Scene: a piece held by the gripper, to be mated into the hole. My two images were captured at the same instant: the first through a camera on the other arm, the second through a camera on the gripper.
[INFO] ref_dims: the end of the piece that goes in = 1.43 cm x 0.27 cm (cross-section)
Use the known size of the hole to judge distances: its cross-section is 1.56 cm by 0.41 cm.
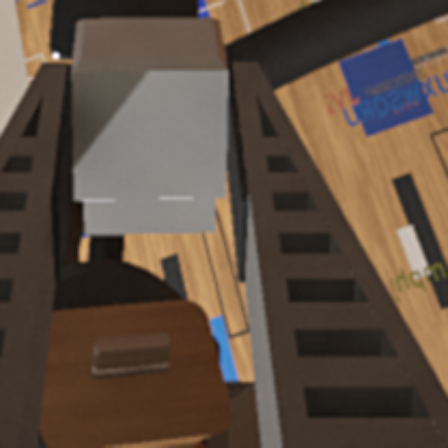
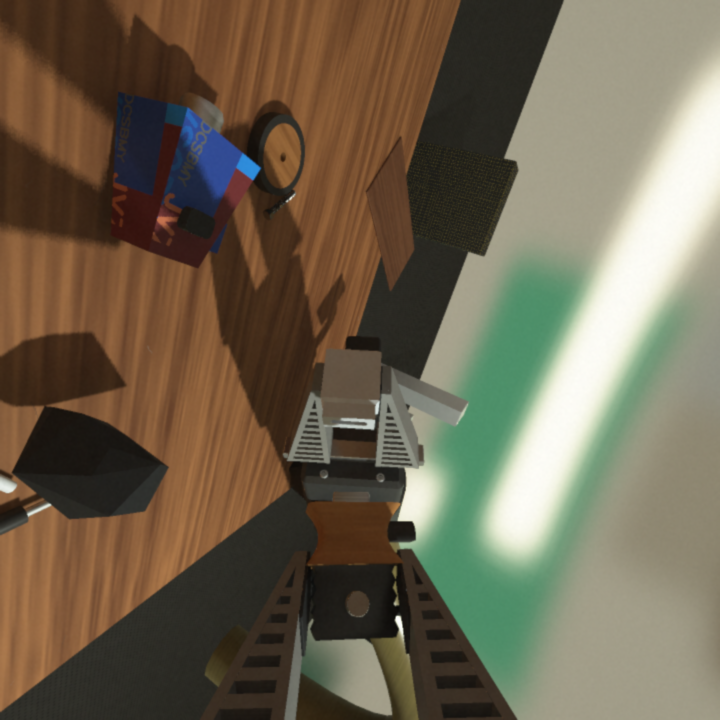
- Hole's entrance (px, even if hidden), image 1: [149, 208]
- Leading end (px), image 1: [133, 342]
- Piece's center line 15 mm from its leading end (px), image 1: [126, 408]
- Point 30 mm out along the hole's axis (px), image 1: [149, 347]
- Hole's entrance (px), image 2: [348, 423]
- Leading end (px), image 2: [351, 492]
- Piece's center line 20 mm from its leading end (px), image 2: [352, 549]
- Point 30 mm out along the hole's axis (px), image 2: [342, 495]
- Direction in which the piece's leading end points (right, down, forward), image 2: [-0.02, -0.86, 0.50]
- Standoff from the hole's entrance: 28.9 mm
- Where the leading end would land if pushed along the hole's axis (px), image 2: [355, 423]
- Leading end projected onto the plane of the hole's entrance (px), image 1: [132, 208]
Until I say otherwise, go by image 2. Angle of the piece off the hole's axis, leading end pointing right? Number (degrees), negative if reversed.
-5.2
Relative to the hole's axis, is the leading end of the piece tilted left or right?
Left
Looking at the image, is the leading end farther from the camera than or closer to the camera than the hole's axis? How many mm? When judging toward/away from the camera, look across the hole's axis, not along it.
0.1 mm closer
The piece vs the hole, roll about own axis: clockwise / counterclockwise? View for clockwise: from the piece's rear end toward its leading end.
Clockwise
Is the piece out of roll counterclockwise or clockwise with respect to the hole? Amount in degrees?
9.0° clockwise
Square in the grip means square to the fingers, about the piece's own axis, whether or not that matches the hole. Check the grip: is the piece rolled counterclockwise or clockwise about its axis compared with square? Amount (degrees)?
9.0° clockwise
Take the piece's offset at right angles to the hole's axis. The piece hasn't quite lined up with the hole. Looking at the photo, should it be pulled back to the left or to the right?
It should be pulled back to the left.
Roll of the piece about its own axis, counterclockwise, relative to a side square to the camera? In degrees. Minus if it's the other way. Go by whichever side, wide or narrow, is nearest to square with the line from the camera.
-8.8
